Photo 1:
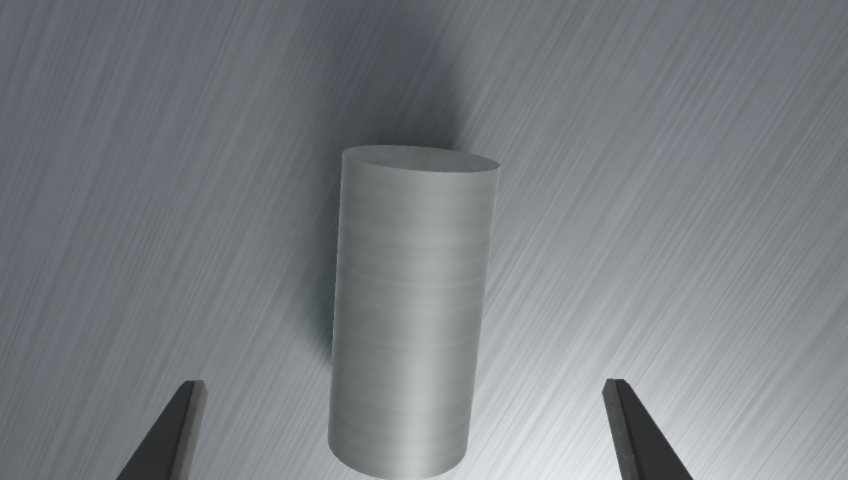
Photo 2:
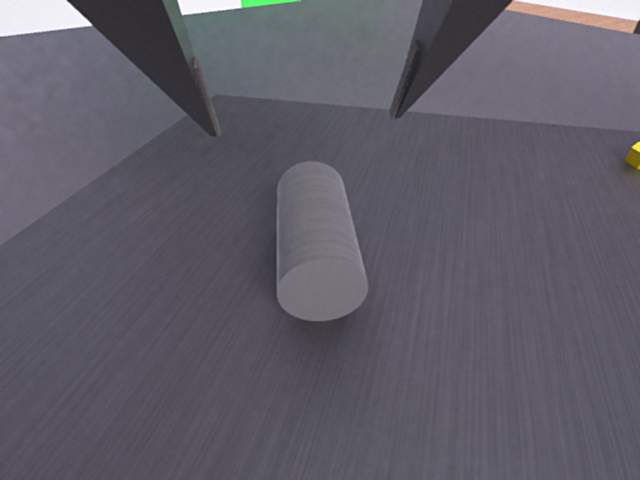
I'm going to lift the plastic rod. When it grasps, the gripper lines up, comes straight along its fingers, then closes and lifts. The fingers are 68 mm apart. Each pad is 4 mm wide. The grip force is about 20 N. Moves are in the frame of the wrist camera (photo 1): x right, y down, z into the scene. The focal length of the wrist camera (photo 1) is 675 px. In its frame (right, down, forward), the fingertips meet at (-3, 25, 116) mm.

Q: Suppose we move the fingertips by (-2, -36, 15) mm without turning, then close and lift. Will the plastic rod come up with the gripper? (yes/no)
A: no
